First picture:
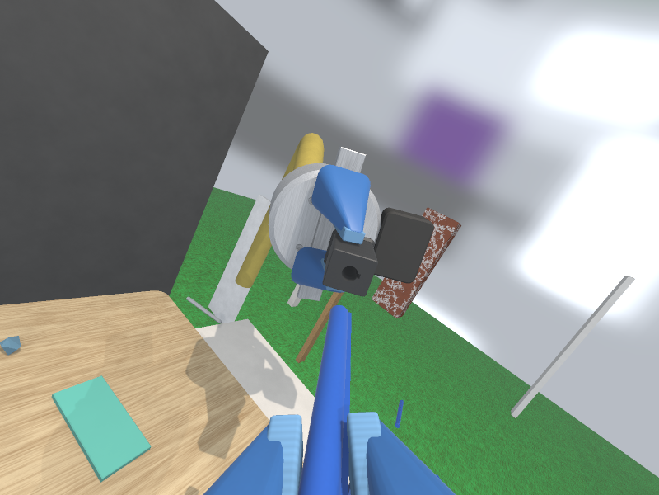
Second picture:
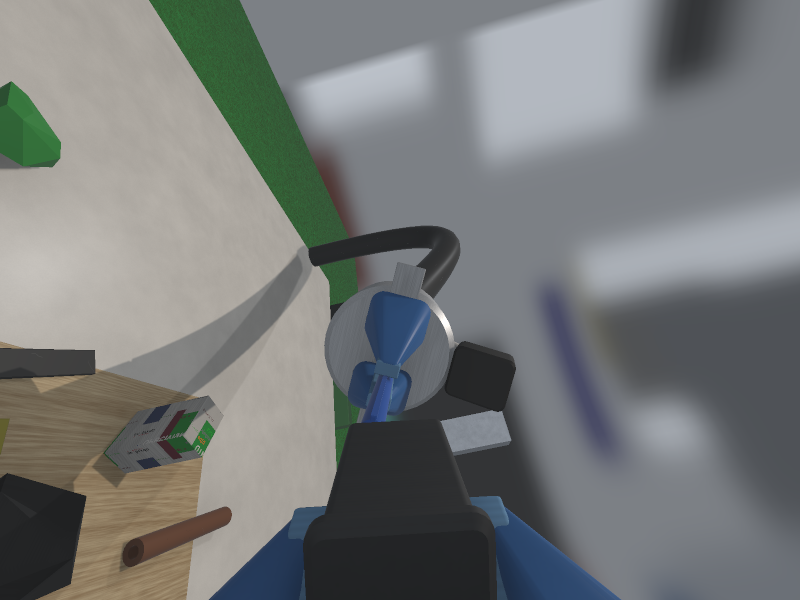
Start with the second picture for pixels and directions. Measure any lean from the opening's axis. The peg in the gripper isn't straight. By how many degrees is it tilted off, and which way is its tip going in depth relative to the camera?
3°, tip toward the camera

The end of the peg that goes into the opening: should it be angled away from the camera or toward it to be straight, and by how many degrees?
Away from the camera, 3°

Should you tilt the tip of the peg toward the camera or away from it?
away

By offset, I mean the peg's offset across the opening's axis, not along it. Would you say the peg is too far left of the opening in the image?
Yes

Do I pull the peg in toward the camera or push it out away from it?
Pull it in toward the camera, 3 mm.

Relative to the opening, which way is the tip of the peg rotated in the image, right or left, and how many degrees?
Left, 3 degrees

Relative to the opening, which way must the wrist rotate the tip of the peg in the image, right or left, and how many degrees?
Right, 3 degrees
